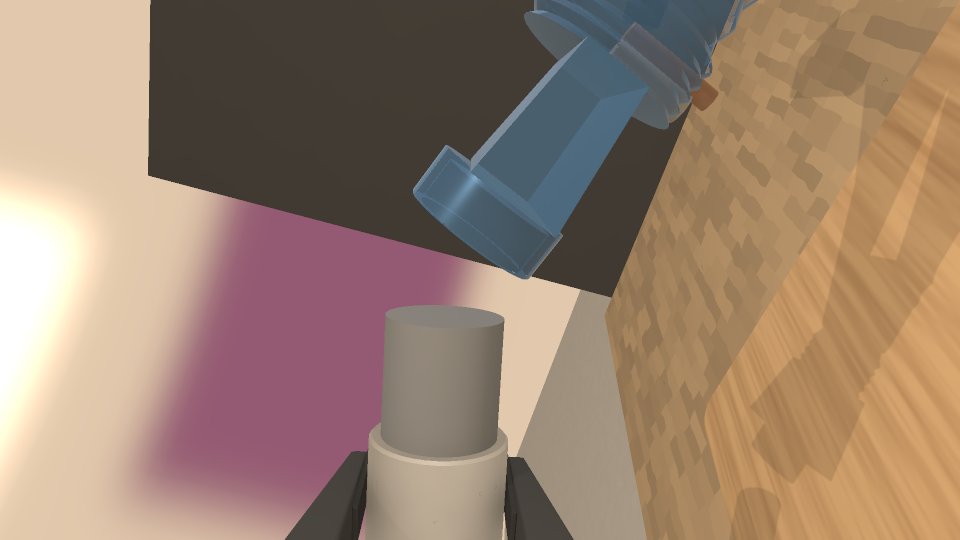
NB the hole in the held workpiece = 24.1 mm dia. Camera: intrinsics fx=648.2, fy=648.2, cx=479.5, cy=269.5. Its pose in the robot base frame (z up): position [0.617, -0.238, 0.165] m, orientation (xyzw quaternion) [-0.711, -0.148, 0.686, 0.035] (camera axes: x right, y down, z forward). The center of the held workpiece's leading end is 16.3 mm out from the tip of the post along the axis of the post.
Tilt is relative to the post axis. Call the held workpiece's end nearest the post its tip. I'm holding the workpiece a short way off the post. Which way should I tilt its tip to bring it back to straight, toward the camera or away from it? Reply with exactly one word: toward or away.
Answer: toward
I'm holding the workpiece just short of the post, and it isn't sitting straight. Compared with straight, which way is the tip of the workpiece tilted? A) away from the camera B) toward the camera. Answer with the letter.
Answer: A
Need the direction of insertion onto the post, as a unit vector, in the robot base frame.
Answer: [0.04, -0.98, -0.20]
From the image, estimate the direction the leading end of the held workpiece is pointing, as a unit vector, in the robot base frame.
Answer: [-0.04, -0.92, 0.38]
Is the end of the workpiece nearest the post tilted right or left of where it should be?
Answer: left
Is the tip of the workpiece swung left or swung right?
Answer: It's swung left.
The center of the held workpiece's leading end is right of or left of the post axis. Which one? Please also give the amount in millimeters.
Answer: right, 4.2 mm
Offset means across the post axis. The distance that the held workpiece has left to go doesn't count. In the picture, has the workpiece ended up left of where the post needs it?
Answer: No
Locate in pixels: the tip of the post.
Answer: [445, 315]
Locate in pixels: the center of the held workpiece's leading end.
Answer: [470, 234]
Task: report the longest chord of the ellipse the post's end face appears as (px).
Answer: 119 px
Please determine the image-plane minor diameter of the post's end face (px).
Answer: 23 px
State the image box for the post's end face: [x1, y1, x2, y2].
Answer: [385, 305, 504, 328]
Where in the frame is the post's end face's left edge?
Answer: [385, 312]
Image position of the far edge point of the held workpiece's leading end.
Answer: [473, 226]
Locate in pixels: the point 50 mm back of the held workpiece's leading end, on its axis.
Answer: [635, 21]
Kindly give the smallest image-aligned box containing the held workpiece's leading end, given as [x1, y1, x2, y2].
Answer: [411, 190, 528, 280]
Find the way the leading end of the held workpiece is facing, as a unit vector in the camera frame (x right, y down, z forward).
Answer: [-0.61, 0.78, 0.16]
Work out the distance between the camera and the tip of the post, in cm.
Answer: 12.9 cm
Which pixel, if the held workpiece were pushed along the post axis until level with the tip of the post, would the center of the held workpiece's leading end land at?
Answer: [466, 316]
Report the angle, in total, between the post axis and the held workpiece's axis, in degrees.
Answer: 34°
